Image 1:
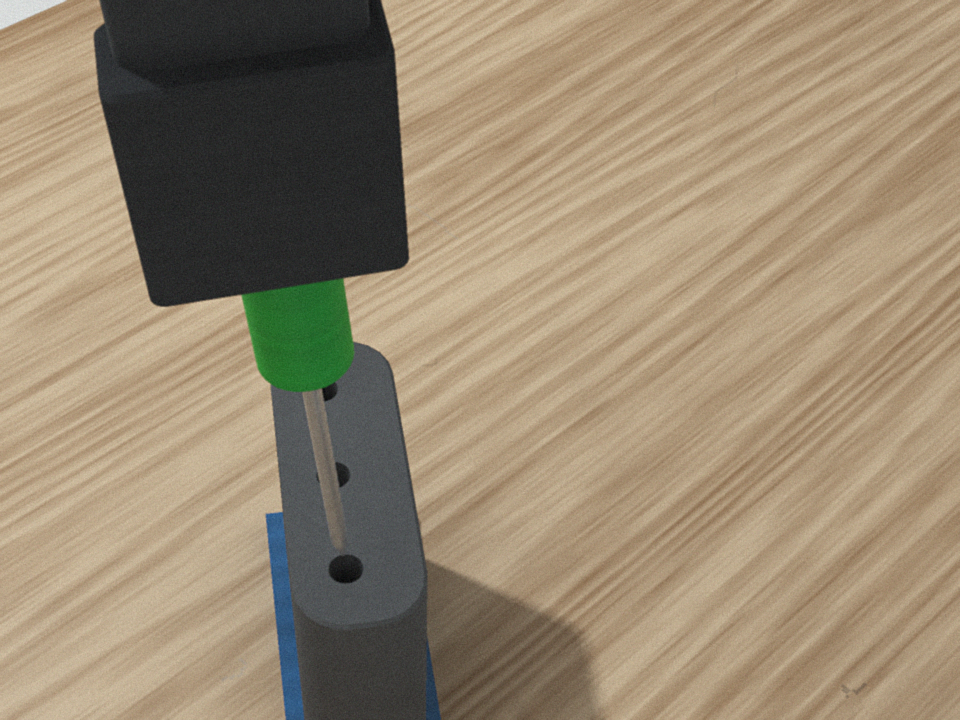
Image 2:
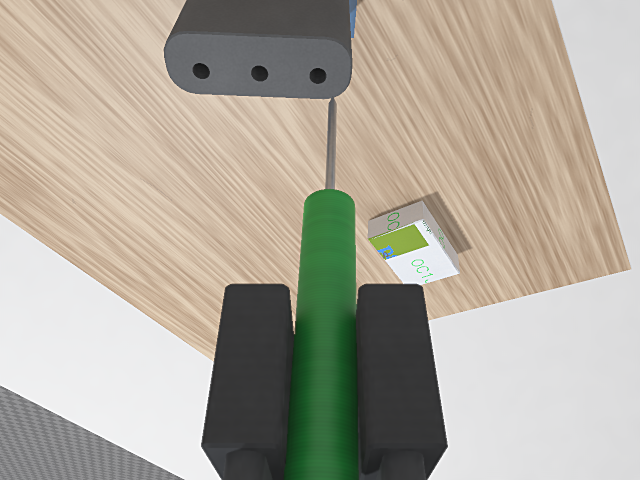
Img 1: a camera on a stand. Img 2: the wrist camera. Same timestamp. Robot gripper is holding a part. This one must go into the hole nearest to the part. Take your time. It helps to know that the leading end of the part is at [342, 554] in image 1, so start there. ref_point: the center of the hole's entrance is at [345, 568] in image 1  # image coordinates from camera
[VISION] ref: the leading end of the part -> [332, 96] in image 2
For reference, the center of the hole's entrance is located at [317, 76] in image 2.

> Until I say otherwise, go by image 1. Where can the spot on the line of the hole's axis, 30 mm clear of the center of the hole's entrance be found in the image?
[338, 431]

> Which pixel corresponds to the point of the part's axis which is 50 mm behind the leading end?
[293, 290]

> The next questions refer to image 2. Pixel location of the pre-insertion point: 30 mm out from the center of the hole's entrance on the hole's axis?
[315, 140]

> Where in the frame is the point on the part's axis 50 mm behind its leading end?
[328, 244]

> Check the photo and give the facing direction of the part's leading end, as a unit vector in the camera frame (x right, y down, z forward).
[0.03, -0.78, 0.62]

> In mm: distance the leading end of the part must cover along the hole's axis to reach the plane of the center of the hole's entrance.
9.5 mm

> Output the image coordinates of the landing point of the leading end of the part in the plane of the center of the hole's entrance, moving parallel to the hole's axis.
[332, 78]

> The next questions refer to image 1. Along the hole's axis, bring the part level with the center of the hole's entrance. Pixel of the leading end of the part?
[344, 595]

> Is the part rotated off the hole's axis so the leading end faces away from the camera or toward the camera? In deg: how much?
toward, 1 degree

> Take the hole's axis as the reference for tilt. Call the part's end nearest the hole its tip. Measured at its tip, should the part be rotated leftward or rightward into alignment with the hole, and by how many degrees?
Leftward, 4°

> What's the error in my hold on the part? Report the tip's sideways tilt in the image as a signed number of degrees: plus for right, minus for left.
4°

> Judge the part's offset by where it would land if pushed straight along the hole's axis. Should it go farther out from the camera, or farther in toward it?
Farther out from the camera, 4.2 mm.

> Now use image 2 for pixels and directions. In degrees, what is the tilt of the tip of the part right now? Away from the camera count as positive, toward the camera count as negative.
-4°

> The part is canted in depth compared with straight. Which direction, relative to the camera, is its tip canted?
Toward the camera

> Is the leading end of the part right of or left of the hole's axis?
right

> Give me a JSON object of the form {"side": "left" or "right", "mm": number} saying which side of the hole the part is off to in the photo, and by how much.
{"side": "right", "mm": 4.2}
